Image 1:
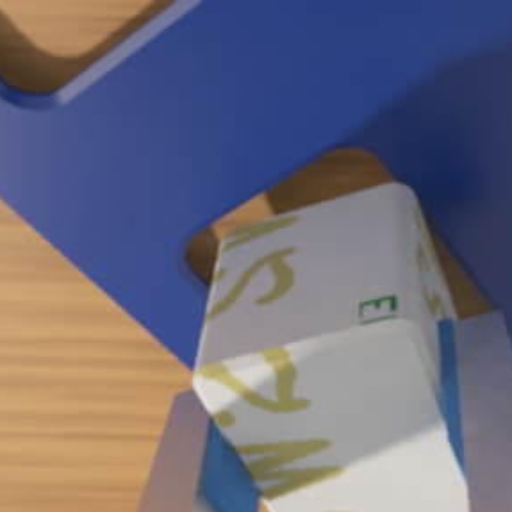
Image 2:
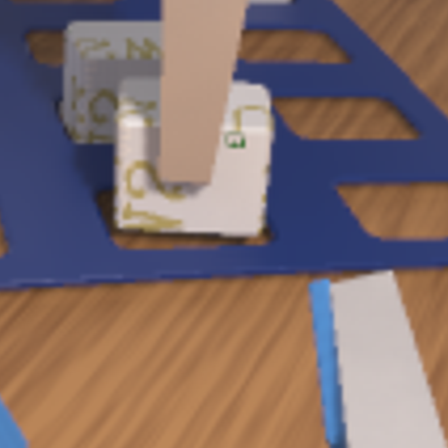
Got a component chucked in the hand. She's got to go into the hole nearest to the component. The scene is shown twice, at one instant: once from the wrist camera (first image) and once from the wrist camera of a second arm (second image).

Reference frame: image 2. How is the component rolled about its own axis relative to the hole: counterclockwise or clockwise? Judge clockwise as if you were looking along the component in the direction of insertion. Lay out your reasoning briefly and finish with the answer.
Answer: Across its leading end, its midline runs from (119, 204) to (256, 212)
Matched to the hole, that would run from (121, 213) to (253, 203)
So it's rolled about 15° clockwise
=> clockwise
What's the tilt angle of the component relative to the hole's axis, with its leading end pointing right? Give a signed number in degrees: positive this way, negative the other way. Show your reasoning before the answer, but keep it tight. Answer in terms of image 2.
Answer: Leading end at (188, 208)
10 mm back along its center line: (190, 171)
If it were straight, that would be at (192, 171)
The difference has a component of 1.8 px left
At about 4.24 px/mm, that's 1.8 / 4.24 = 0.4 mm
Its back end leans asin(0.4 / 10) = 2° that way, so its leading end points right
=> +2
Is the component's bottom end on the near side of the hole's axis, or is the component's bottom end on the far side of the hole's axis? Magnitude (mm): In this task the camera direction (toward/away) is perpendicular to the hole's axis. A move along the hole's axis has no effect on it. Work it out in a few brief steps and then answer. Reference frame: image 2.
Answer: Image 2: leading end at (188, 208), hole at (183, 212)
Image 1: leading end at (354, 307), hole at (347, 298)
Let g be the gap along the axis, d the offset away from image 2's camera, and s the offset to the right in image 2
s ≈ 1.1 mm
In image 2 it looks 1.1 mm out along the axis: 0.88 g + 0.48 d = 1.1
In image 1 it looks 0.9 mm across the axis (right is positive): 0.96 d + 0.29 s = 0.9
Solving: g = 0.9 mm, d = 0.6 mm
=> 0.6 mm to the far side
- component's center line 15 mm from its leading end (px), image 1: (351, 381)
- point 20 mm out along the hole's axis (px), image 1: (346, 402)
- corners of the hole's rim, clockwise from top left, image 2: (90, 186), (241, 180), (279, 240), (117, 248)
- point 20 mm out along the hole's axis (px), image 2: (191, 137)
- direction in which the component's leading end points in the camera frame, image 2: [-0.04, 0.78, 0.63]
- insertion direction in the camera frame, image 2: [-0.08, 0.78, 0.62]
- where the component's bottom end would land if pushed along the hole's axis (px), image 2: (187, 211)
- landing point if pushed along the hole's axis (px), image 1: (354, 303)
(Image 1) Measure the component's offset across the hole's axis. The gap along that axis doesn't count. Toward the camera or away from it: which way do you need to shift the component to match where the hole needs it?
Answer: Toward
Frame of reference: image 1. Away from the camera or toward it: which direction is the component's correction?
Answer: Toward the camera.
